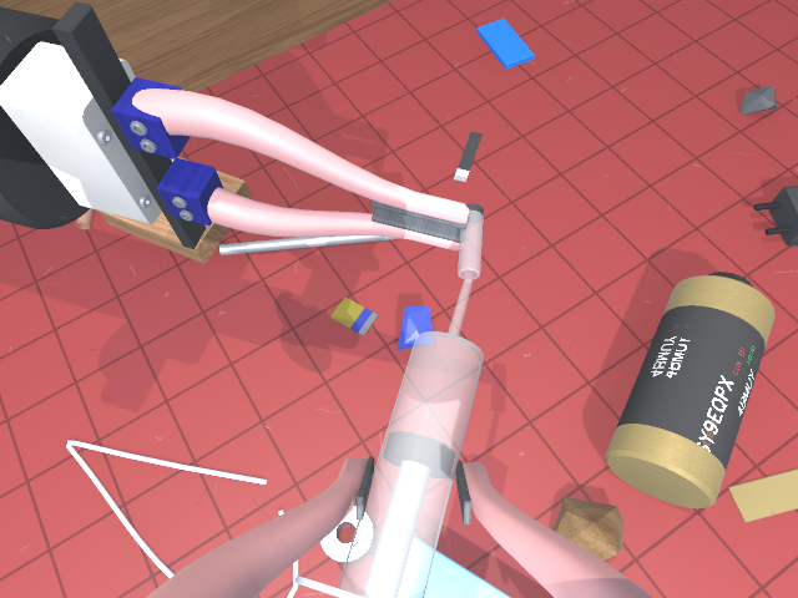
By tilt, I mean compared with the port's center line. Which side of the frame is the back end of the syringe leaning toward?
Left
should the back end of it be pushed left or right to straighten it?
right
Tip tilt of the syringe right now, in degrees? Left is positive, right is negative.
-10°
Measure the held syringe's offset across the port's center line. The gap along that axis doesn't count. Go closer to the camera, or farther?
Closer.
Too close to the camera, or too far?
Too far.
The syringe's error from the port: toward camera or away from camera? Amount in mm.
Away from camera, 3 mm.
